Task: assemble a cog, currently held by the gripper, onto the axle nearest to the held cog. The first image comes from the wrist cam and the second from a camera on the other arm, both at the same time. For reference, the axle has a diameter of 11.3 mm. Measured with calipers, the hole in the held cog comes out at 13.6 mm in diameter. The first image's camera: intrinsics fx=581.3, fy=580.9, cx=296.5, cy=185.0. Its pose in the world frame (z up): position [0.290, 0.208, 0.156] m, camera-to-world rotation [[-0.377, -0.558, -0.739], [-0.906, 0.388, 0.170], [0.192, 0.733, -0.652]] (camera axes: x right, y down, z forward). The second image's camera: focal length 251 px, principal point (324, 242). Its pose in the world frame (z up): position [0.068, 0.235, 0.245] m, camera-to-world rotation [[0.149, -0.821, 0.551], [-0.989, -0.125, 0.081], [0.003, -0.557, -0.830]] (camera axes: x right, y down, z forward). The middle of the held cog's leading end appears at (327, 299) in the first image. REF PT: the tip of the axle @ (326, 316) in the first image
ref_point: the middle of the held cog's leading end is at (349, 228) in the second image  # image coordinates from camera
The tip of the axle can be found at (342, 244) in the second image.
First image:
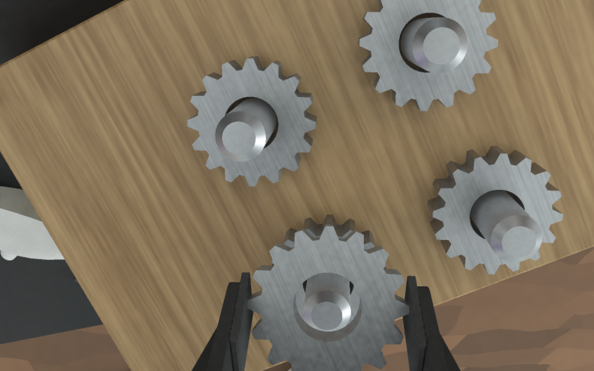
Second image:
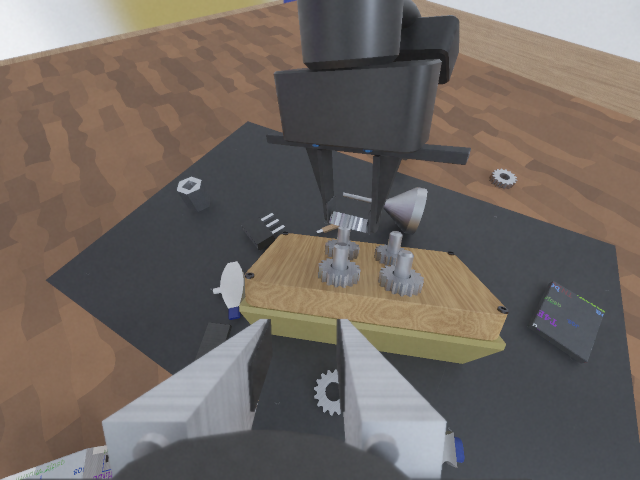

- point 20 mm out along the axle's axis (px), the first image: (325, 364)
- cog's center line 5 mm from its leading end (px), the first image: (327, 303)
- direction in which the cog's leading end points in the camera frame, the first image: [0.05, 0.03, 1.00]
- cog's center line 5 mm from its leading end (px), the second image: (351, 221)
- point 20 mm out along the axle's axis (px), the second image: (345, 217)
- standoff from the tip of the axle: 10.1 mm
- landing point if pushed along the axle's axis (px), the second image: (348, 240)
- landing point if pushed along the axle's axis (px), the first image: (328, 279)

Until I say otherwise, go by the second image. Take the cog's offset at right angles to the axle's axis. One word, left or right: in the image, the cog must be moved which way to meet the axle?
left

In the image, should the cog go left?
Yes

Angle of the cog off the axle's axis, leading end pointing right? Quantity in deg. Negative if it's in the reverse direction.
-8

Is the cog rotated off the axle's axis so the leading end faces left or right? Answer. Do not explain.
left

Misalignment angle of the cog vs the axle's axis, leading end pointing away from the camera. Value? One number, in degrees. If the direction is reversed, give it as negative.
-16

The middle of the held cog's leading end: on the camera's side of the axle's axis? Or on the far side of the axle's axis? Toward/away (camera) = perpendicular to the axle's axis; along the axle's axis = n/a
far side

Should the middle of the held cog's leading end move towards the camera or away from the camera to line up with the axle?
towards

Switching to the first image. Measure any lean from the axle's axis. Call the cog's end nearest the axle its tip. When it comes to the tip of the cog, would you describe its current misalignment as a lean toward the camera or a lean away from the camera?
Away

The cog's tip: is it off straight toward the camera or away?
Away, by 17°.
